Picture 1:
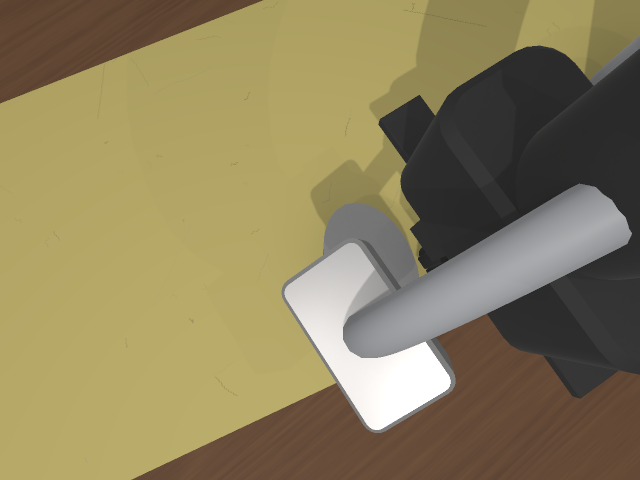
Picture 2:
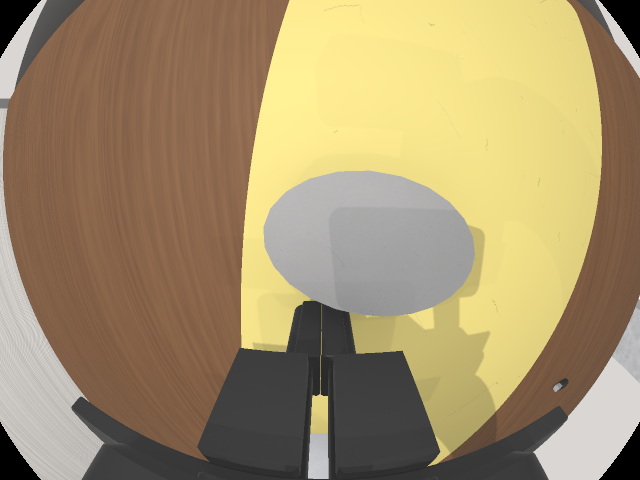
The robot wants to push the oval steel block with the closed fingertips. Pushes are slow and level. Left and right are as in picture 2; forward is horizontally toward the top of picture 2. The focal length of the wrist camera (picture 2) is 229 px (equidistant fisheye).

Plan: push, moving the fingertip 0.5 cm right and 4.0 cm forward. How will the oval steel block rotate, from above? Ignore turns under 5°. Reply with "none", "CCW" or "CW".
CW

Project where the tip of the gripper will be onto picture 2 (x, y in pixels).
(334, 230)

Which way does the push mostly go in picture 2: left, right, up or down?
up

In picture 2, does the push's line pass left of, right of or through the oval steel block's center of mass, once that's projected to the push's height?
Left of it
